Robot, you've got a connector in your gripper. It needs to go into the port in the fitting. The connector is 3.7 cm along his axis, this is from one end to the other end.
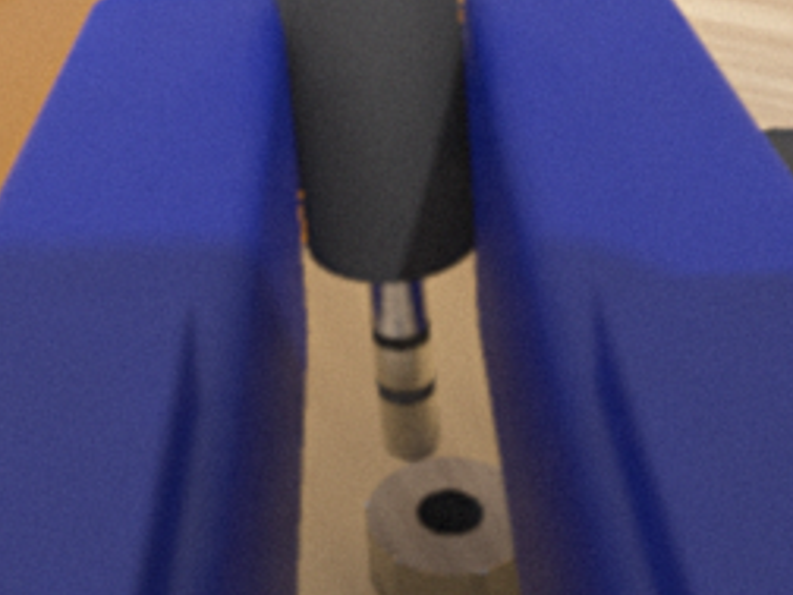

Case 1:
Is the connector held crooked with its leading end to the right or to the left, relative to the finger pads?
right
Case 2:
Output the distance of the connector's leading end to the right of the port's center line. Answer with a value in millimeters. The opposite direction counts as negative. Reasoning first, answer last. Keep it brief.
Leading end at (412, 449), port at (450, 512)
Gap along the axis ≈ 2.0 mm
Pushed straight in, it lands at (414, 479)
Its miss has a component of 33.7 px to the left
Scale that way ≈ 16.97 px/mm
Offset = 33.7 / 16.97 = 2.0 mm
Final answer: -2.0
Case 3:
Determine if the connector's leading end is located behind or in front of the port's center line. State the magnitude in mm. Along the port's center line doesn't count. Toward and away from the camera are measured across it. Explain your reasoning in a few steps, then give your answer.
Leading end at (412, 449), port at (450, 512)
Gap along the axis ≈ 2.0 mm
Pushed straight in, it lands at (414, 479)
Its miss has a component of 34.5 px away from the viewer
Scale that way ≈ 11.7 px/mm
Offset = 34.5 / 11.7 = 2.9 mm
Final answer: 2.9 mm behind
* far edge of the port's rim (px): (448, 489)
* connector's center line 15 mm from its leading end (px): (390, 221)
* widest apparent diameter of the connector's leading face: 41 px
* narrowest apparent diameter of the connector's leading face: 27 px
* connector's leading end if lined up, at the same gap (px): (448, 482)
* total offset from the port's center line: 3.6 mm
